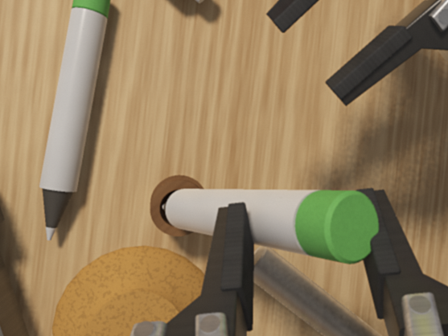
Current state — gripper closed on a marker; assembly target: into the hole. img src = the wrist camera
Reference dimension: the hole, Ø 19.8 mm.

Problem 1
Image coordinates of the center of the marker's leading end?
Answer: [164, 206]
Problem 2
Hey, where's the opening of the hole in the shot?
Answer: [178, 208]
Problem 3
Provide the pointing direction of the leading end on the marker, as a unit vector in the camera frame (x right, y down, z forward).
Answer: [-0.55, 0.04, 0.84]
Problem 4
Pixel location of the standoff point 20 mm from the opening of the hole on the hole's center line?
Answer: [178, 212]
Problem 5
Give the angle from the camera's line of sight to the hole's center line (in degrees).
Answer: 5.8°
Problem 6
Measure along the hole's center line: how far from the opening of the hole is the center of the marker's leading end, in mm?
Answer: Unclear when looking along the axis: roughly 0 to 20 mm. A look from the side would settle it.
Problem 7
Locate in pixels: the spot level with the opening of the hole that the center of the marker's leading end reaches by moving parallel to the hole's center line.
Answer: [164, 206]
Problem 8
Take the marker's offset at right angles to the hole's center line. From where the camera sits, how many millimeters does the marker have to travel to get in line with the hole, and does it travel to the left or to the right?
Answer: 7.5 mm, to the right
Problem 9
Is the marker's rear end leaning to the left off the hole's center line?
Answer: No
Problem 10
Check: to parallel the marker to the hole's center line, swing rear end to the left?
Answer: Yes
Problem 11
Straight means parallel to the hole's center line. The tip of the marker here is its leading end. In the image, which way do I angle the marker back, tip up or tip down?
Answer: Tip up
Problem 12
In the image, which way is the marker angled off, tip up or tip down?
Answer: Tip down
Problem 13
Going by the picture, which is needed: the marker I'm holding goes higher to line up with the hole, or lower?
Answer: lower
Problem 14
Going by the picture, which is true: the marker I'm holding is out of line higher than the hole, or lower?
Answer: higher
